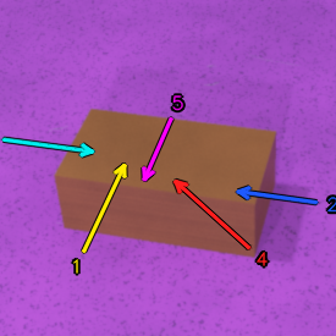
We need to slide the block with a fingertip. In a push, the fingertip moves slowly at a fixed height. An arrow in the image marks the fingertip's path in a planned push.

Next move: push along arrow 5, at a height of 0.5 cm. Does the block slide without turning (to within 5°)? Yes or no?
No
